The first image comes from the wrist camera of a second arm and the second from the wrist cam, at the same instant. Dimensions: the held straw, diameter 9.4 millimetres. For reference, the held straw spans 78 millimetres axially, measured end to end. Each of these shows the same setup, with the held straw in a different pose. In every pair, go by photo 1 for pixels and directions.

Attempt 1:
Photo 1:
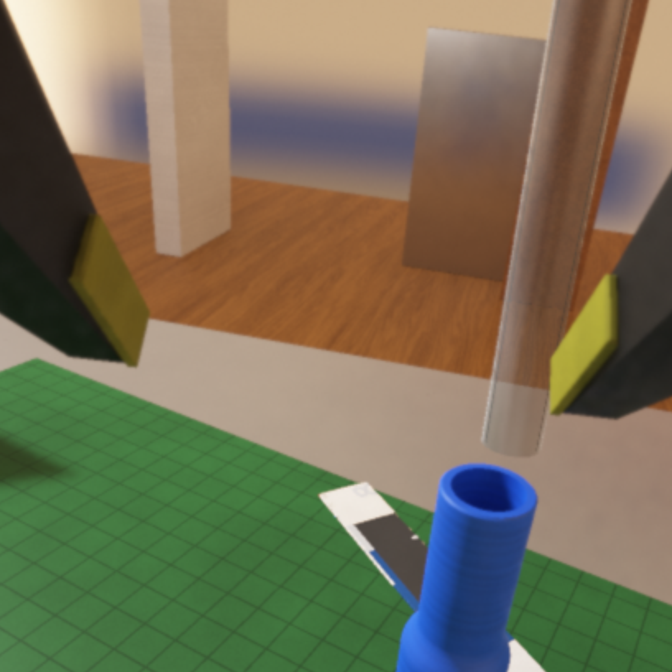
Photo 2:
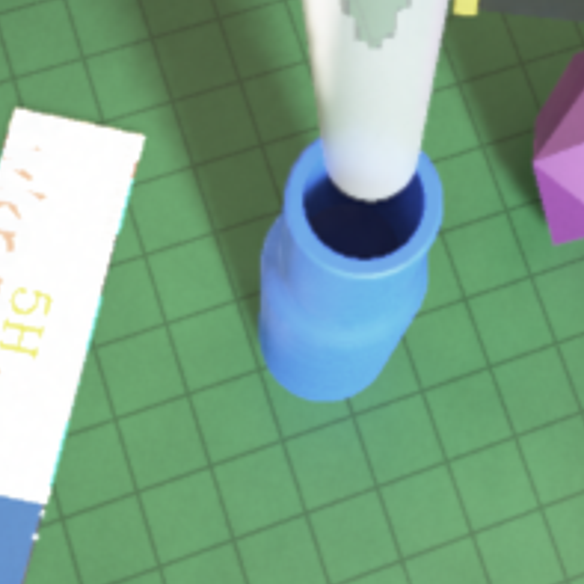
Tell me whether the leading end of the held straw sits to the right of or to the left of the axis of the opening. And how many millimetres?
right, 2.0 mm
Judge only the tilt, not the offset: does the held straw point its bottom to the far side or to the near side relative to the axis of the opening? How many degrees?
near side, 6°
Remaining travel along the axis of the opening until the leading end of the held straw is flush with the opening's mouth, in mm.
10.1 mm

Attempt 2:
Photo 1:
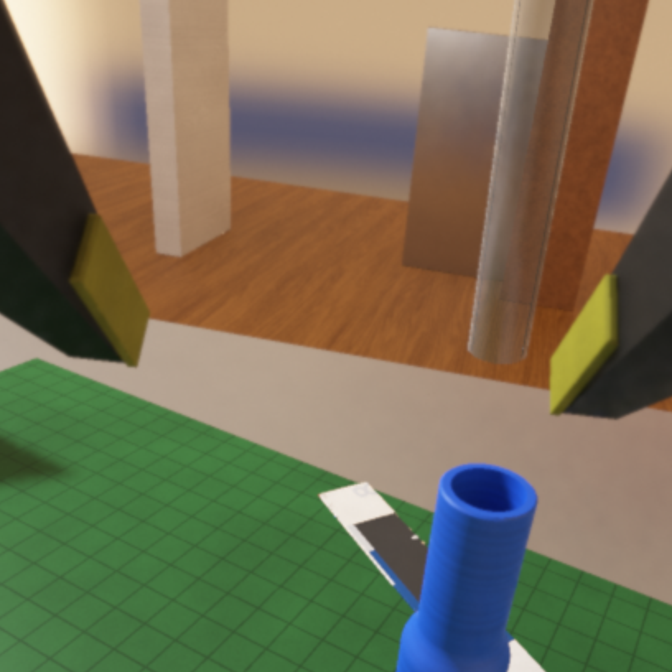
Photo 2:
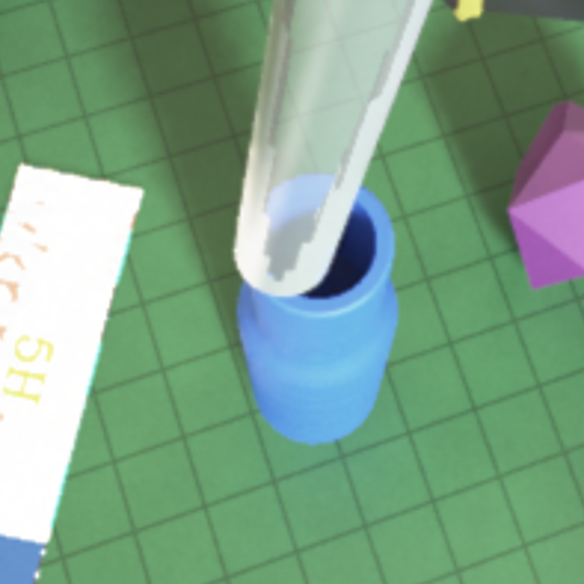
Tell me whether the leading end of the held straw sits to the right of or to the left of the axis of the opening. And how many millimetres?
left, 3.1 mm
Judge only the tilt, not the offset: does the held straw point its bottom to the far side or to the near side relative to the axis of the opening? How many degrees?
far side, 5°
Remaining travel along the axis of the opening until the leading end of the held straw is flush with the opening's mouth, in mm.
22.4 mm

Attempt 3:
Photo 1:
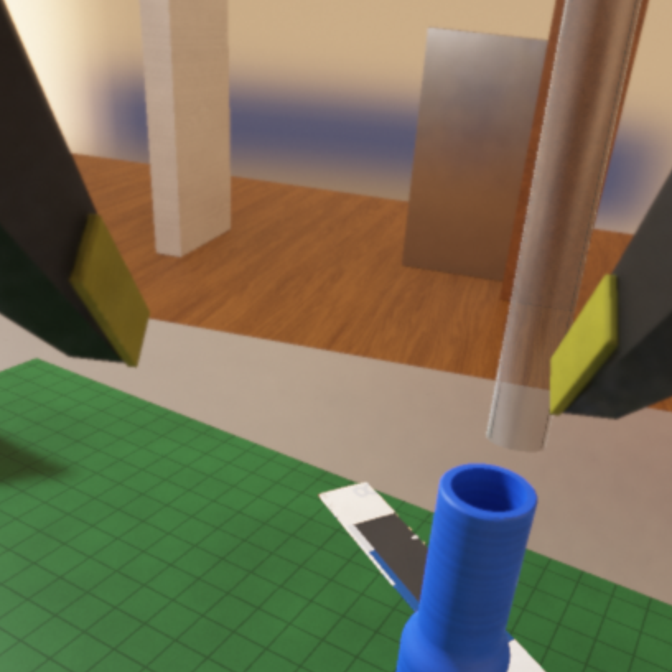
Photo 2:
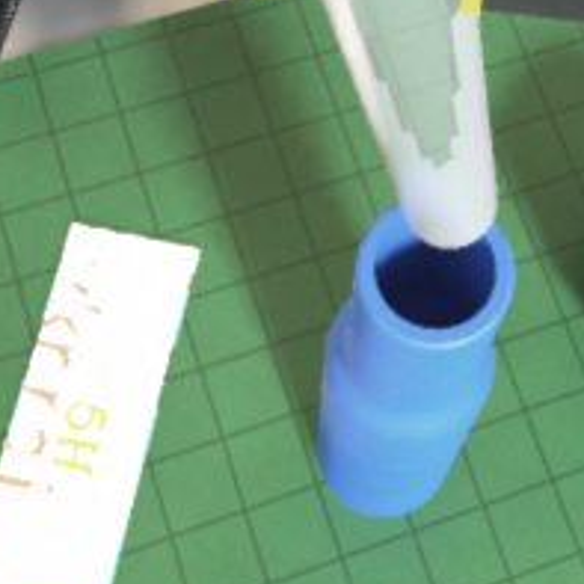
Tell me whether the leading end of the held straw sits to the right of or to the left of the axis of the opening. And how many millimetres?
right, 2.7 mm
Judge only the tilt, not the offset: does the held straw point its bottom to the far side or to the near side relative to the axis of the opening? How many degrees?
near side, 11°
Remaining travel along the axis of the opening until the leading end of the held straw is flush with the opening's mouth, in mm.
11.4 mm

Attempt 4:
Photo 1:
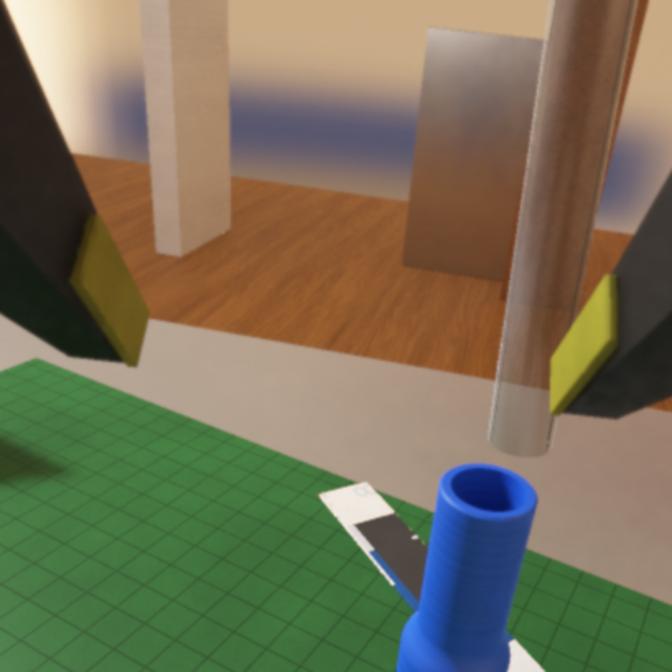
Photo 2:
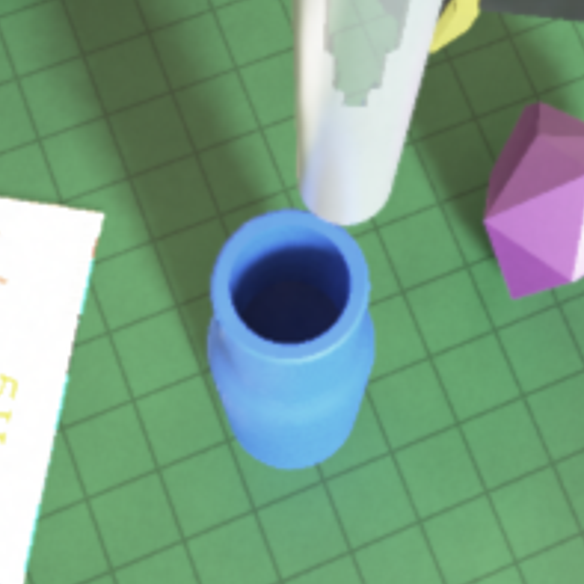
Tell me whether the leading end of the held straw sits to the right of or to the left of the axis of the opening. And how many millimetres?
right, 3.1 mm
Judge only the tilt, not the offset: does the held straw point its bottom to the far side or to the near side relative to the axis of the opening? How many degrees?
near side, 2°
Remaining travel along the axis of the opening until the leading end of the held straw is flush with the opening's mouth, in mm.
15.0 mm

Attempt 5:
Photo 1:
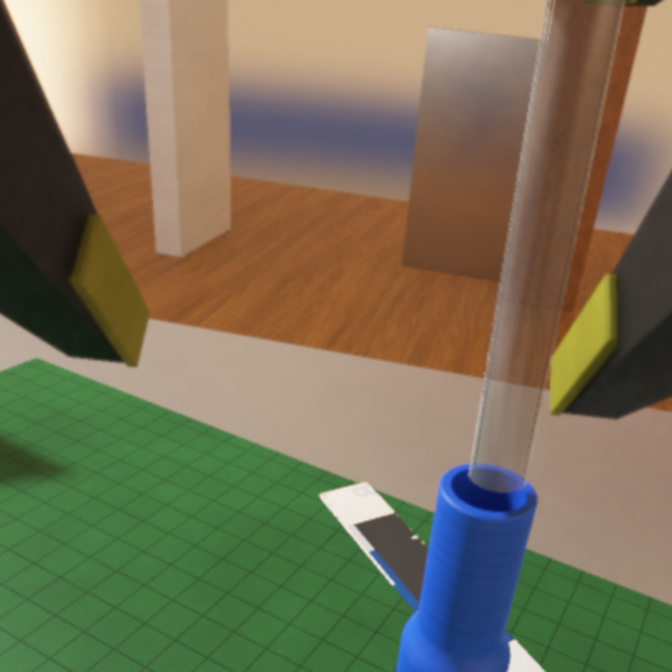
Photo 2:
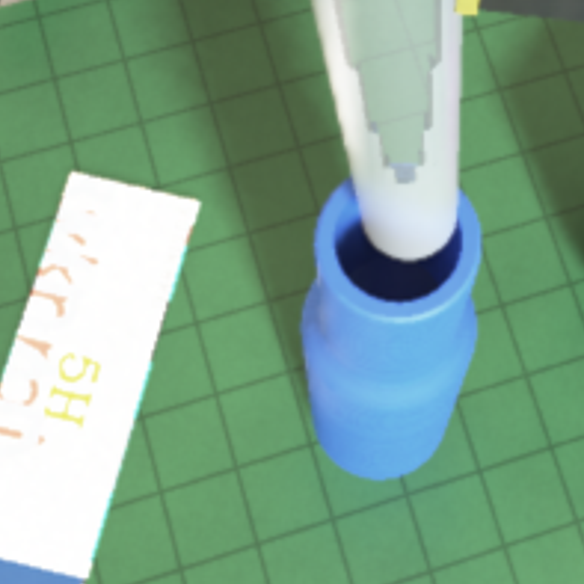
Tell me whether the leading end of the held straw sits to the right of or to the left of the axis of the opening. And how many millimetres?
right, 1.0 mm
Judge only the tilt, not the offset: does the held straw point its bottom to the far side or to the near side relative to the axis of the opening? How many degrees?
near side, 5°
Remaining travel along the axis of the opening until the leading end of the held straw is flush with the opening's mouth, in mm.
3.6 mm
